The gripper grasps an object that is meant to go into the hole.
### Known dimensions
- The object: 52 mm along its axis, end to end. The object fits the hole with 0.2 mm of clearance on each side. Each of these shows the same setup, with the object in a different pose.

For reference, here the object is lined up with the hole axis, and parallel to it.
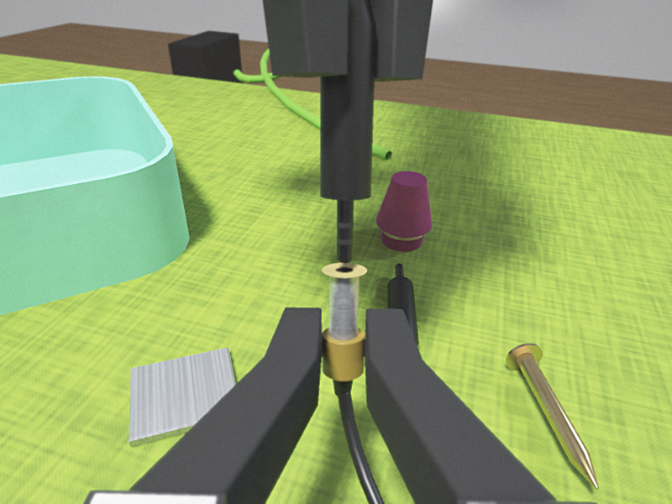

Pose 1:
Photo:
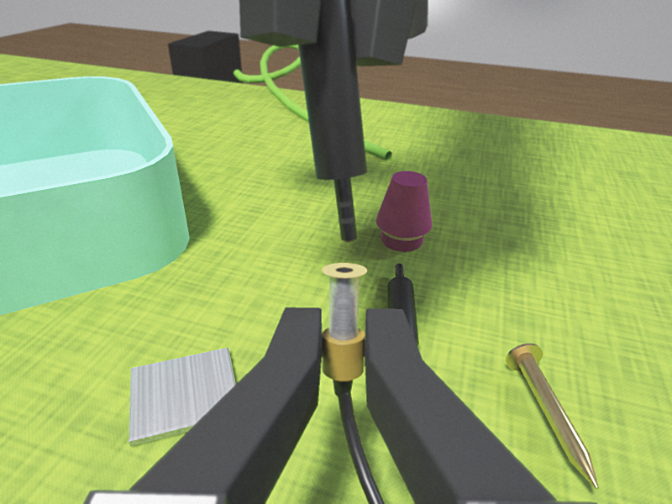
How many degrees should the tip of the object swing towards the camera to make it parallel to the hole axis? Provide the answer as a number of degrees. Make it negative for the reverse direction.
+2
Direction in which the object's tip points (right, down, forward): [0.12, 0.94, 0.32]

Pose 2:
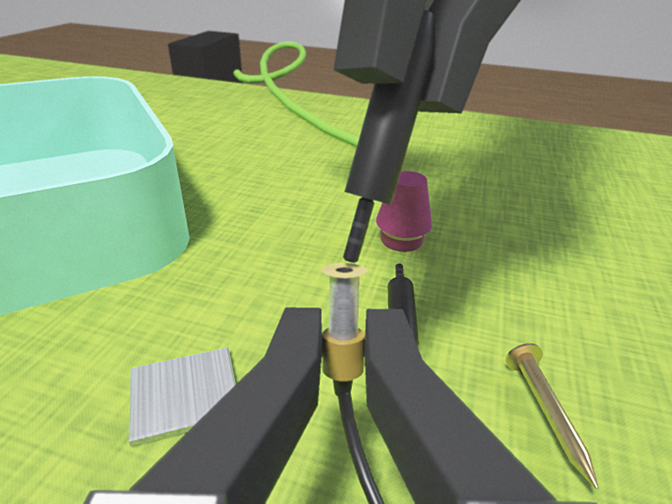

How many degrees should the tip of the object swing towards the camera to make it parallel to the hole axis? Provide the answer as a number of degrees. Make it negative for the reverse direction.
-10
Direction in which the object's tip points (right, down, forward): [-0.27, 0.96, 0.12]

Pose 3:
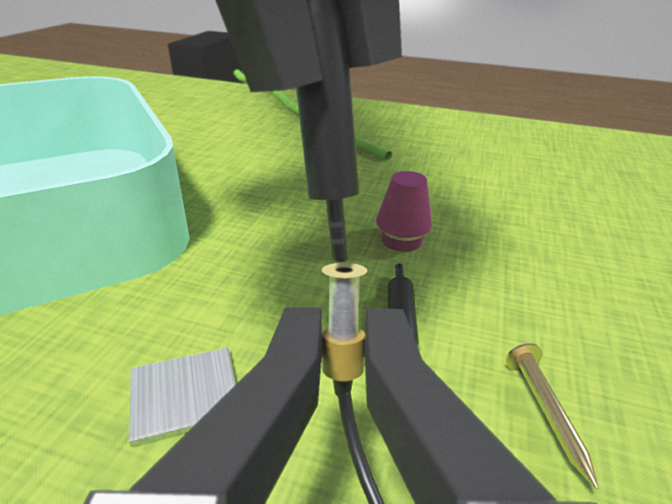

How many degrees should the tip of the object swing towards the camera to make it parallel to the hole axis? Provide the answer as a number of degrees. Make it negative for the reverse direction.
0
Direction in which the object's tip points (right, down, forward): [0.09, 0.95, 0.29]

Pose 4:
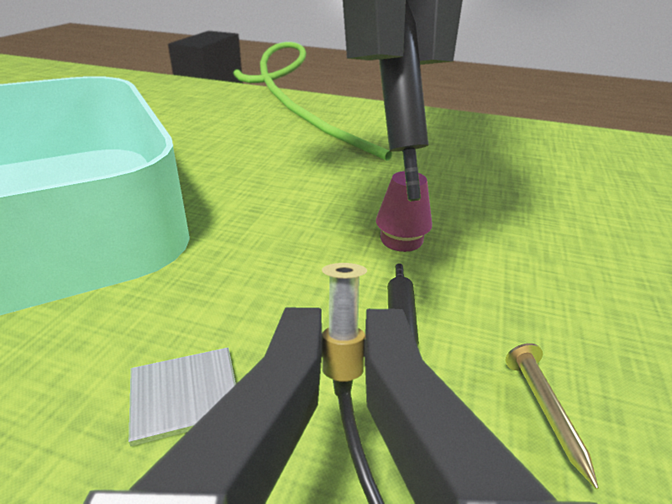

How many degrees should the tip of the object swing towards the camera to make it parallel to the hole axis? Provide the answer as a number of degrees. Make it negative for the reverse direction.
-11
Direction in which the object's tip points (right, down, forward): [0.12, 0.99, 0.08]

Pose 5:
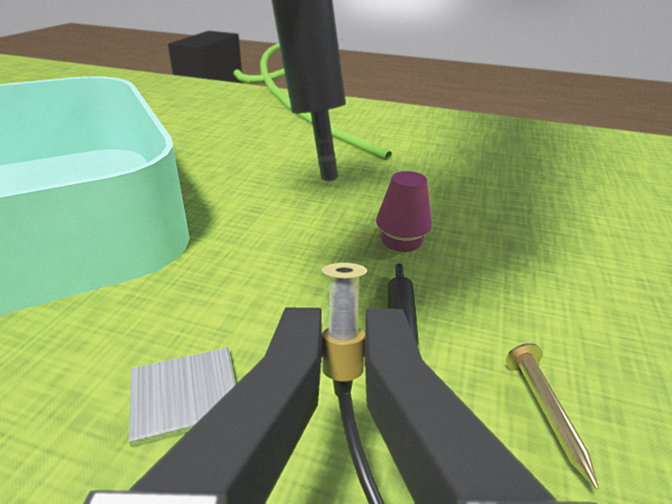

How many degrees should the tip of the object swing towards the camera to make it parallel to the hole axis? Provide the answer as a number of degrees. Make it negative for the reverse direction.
+8
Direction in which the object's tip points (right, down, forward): [0.15, 0.90, 0.41]

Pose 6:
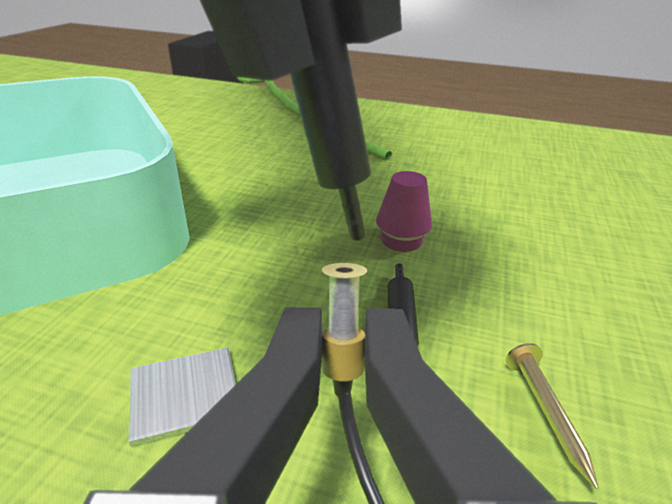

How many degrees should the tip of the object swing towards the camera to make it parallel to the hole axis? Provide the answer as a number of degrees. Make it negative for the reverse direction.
+17
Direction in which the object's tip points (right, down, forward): [0.21, 0.82, 0.53]
